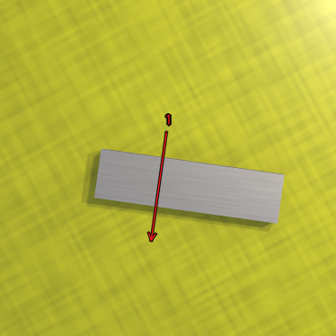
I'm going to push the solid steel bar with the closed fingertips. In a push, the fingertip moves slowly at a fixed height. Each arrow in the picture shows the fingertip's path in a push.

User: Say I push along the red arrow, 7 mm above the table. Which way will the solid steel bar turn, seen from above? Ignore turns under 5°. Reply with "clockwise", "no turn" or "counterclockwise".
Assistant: counterclockwise
